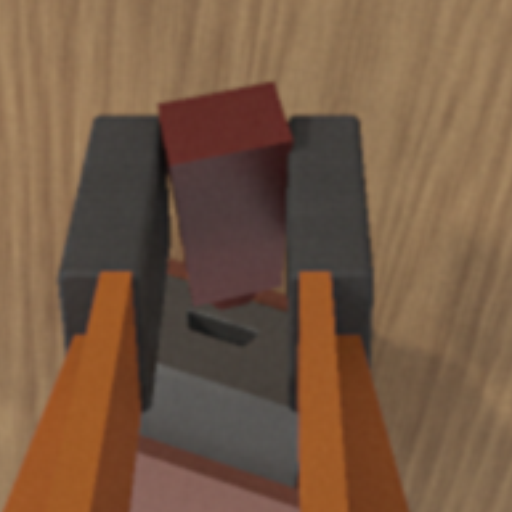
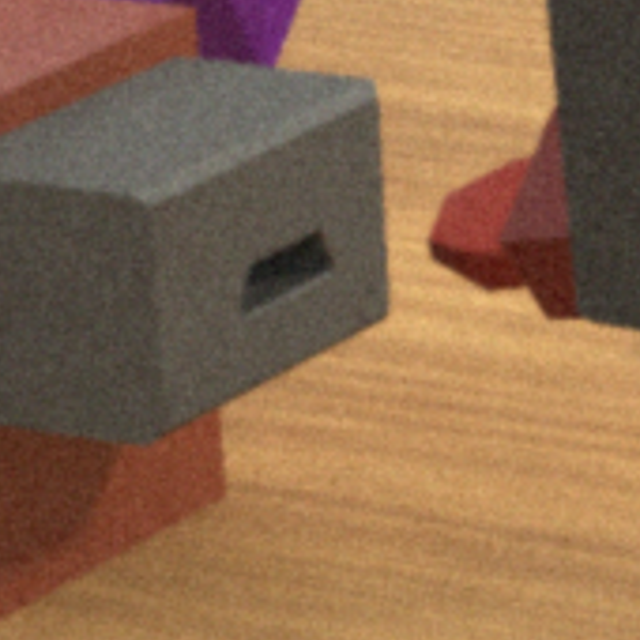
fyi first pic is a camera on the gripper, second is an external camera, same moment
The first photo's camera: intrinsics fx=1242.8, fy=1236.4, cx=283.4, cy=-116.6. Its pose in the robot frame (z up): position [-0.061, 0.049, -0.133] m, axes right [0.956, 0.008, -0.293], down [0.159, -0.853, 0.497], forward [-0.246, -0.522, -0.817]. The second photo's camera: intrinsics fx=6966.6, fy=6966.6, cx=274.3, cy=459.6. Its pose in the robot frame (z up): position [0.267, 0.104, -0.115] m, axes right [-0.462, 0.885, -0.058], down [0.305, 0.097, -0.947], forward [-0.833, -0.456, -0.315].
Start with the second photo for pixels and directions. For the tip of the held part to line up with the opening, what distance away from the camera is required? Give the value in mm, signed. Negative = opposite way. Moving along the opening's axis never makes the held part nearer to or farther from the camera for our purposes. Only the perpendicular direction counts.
5

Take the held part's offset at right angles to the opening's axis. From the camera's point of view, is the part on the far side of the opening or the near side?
The near side

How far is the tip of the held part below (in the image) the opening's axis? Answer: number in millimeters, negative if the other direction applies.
-4

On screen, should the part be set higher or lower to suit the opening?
lower

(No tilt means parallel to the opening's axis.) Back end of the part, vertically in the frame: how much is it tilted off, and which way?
11°, up

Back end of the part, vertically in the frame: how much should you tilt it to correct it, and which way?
11°, down

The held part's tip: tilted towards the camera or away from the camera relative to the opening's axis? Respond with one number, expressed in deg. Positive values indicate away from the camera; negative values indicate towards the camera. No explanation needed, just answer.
1

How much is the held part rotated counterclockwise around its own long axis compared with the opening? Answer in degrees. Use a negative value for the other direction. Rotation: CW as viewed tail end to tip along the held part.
32

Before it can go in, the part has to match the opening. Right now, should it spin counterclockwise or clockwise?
clockwise
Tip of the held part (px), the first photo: (233, 302)
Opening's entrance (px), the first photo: (219, 328)
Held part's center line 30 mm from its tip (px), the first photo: (226, 170)
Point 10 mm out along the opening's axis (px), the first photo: (224, 282)
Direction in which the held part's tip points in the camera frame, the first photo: [0.00, 0.74, 0.67]
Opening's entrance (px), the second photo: (286, 271)
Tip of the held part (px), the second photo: (441, 223)
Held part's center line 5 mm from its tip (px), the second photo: (510, 216)
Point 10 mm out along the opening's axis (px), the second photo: (421, 289)
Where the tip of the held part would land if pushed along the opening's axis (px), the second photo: (256, 200)
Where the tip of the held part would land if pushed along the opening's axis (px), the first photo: (226, 367)
